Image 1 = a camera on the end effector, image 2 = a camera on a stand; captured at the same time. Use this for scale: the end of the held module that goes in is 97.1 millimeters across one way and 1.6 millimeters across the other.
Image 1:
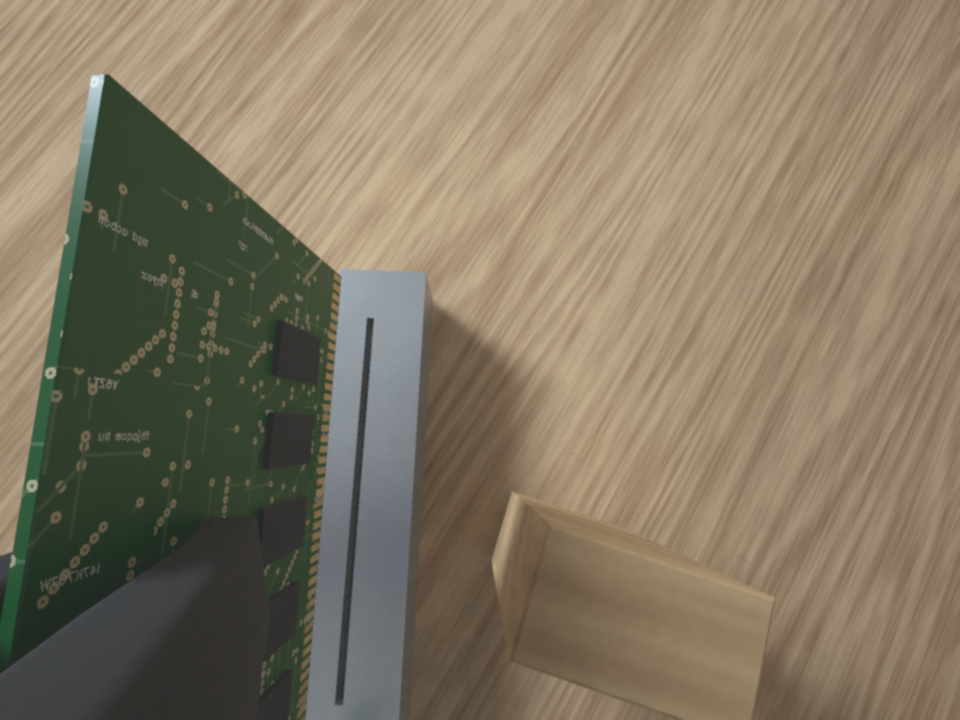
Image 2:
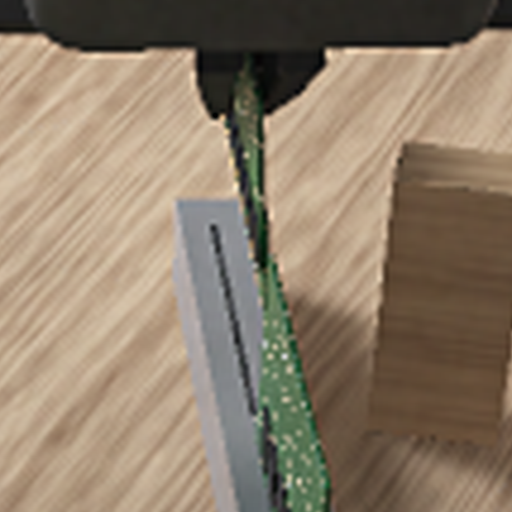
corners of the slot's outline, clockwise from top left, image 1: (366, 324), (373, 325), (343, 695), (335, 695)
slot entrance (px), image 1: (355, 497)
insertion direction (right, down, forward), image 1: [-0.01, 0.19, 0.98]
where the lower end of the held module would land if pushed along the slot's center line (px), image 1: (359, 503)
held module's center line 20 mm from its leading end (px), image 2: (241, 138)
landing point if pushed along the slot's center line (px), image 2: (237, 318)
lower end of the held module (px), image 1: (318, 519)

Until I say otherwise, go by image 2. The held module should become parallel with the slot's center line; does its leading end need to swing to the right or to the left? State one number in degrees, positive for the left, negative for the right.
5

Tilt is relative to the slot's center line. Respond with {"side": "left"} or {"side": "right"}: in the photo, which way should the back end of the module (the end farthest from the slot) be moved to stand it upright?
{"side": "right"}
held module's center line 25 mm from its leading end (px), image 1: (246, 550)
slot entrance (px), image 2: (233, 315)
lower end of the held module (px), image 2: (244, 205)

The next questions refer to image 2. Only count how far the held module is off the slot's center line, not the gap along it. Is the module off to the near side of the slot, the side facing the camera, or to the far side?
near

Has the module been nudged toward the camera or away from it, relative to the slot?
Toward it

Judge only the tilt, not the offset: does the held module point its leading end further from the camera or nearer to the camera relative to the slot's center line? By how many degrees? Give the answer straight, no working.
4° further
